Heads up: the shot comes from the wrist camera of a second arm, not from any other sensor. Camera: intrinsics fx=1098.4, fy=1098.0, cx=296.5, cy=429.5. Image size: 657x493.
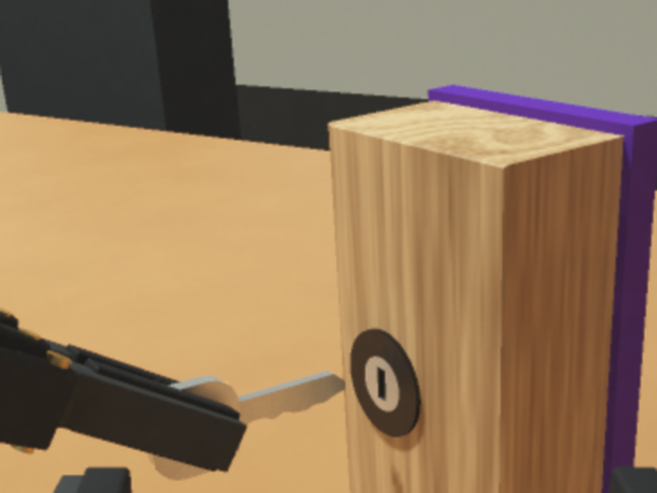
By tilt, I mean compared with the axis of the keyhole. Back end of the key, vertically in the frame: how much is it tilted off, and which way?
1.6°, up
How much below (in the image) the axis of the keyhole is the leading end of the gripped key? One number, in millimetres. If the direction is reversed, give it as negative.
-3.2
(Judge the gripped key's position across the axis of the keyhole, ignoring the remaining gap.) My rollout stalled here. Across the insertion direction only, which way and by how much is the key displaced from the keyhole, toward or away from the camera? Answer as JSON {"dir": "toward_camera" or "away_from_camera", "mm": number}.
{"dir": "away_from_camera", "mm": 5.8}
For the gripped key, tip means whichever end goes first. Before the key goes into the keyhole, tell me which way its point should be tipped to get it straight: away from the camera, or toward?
Away
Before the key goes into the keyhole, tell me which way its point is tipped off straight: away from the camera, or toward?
Toward
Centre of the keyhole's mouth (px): (381, 384)
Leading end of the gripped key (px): (342, 383)
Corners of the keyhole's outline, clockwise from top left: (377, 366), (385, 370), (386, 401), (378, 397)
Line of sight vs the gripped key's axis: 63.1°
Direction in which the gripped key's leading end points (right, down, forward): [0.87, -0.28, 0.41]
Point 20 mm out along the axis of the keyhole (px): (311, 408)
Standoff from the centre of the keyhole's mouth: 6.8 mm
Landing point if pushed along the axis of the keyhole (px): (365, 375)
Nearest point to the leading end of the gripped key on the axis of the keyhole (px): (358, 392)
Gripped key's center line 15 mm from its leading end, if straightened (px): (289, 401)
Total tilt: 3.3°
